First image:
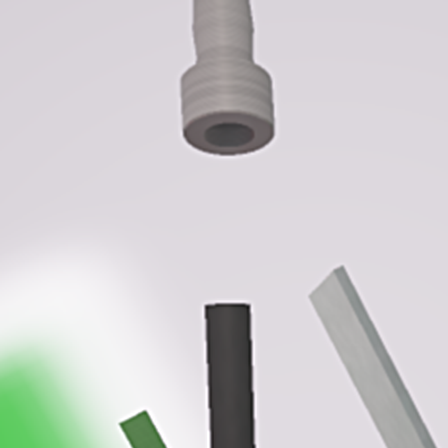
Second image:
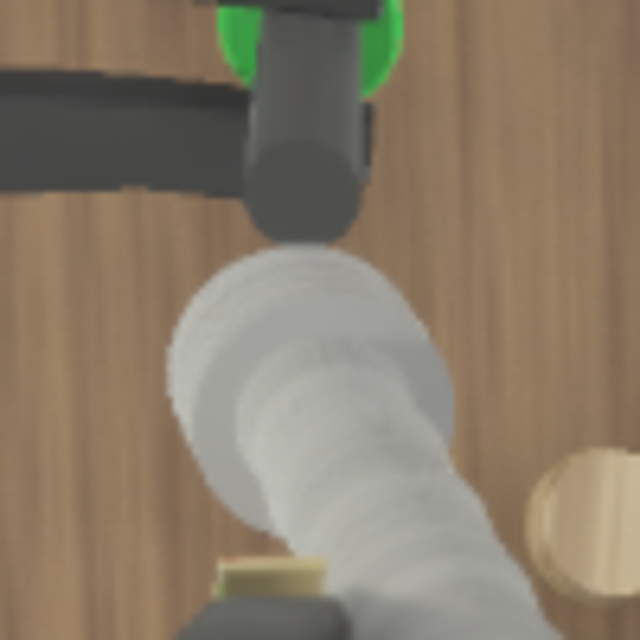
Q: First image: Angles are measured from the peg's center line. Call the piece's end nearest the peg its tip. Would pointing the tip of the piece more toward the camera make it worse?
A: Yes

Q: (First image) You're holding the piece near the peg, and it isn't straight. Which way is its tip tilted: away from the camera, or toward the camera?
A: toward

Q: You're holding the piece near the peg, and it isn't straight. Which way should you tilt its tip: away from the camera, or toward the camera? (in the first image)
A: away

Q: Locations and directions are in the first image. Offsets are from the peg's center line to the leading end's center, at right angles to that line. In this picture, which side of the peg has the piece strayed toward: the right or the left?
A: It has strayed toward the right.

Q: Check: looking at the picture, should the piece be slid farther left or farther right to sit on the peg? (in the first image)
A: Farther left

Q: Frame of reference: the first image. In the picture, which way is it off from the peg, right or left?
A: right
